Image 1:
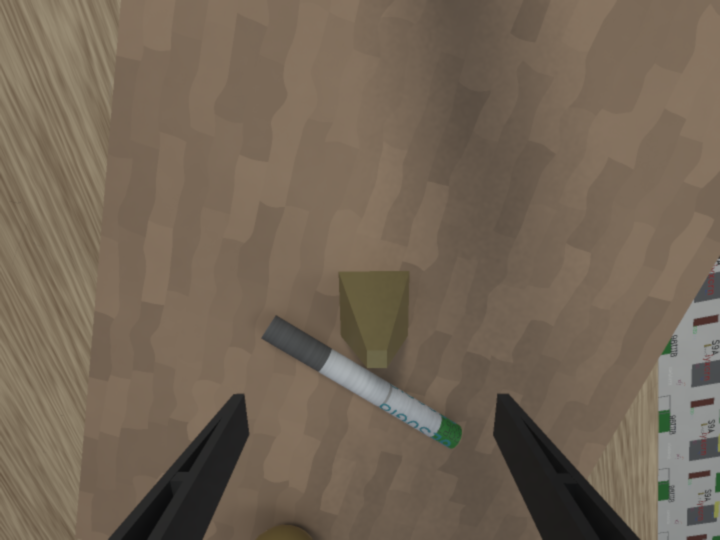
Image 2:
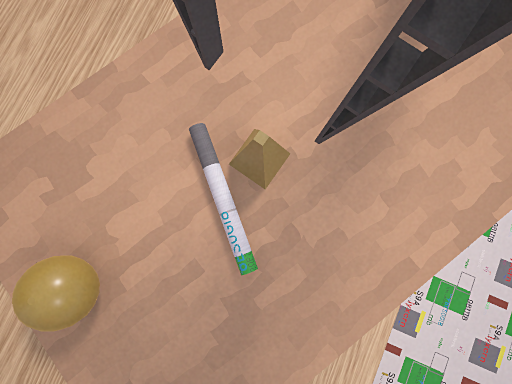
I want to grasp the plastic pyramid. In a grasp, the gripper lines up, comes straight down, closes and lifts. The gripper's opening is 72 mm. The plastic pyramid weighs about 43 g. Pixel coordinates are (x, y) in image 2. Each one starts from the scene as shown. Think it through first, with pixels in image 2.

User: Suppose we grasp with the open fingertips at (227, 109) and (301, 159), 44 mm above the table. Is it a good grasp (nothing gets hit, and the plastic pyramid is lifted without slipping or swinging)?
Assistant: Way in: clear.
The fingers overlap it by 21 mm from their tips.
Width at the pads: 18 mm
Once gripped, the pads press on it about 15° from head-on.
Weight: about 43 g
Center of mass: (260, 153), 6 mm horizontally from the middle of where it's gripped
The pads can hold that.
Answer: Yes.

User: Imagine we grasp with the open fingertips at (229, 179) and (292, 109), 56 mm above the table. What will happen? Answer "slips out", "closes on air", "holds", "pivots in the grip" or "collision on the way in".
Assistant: Way in: clear.
The fingers overlap it by 9 mm from their tips.
Width at the pads: 13 mm
Once gripped, the pads press on it about 15° from head-on.
Weight: about 43 g
Center of mass: (260, 153), 1 mm horizontally from the middle of where it's gripped
The pads can hold that.
Answer: holds

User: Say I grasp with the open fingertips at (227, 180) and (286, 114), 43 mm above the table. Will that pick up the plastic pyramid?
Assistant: Way in: clear.
The fingers overlap it by 23 mm from their tips.
Width at the pads: 20 mm
Once gripped, the pads press on it about 15° from head-on.
Weight: about 43 g
Center of mass: (260, 153), 2 mm horizontally from the middle of where it's gripped
The pads can hold that.
Answer: Yes

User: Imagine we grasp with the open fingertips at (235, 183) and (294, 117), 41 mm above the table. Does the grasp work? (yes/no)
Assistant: Way in: clear.
The fingers overlap it by 24 mm from their tips.
Width at the pads: 21 mm
Once gripped, the pads press on it about 15° from head-on.
Weight: about 43 g
Center of mass: (260, 153), 5 mm horizontally from the middle of where it's gripped
The pads can hold that.
Answer: yes

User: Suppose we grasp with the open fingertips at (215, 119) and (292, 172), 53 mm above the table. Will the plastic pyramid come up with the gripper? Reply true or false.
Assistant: Way in: clear.
The fingers overlap it by 12 mm from their tips.
Width at the pads: 14 mm
Once gripped, the pads press on it about 15° from head-on.
Weight: about 43 g
Center of mass: (260, 153), 3 mm horizontally from the middle of where it's gripped
The pads can hold that.
Answer: true
